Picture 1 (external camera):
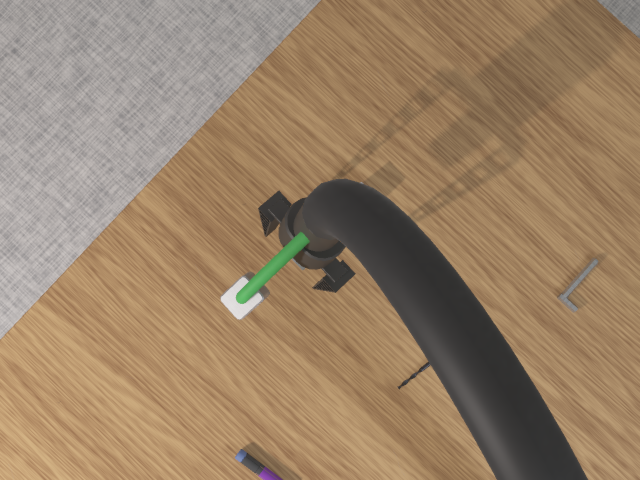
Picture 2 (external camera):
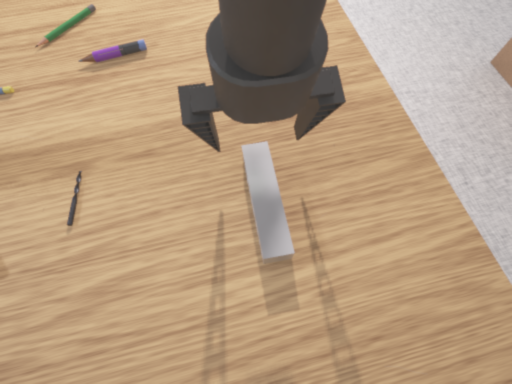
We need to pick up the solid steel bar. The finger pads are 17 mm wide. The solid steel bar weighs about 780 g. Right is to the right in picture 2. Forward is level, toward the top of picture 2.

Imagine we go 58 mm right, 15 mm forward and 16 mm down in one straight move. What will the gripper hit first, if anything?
The solid steel bar
